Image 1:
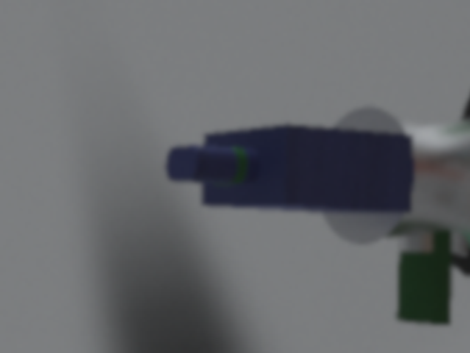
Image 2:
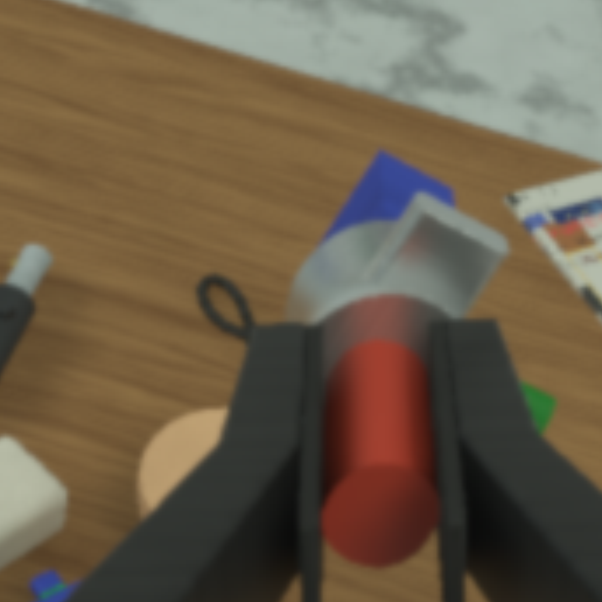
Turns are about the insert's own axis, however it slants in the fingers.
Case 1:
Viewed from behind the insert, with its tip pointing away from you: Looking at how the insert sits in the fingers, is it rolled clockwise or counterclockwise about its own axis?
Clockwise
